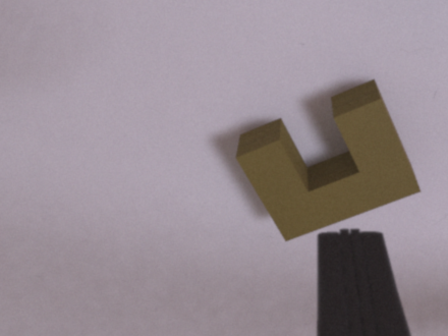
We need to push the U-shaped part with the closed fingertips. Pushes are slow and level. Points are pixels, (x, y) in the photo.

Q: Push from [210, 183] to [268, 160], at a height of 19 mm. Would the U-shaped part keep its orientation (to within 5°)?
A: No
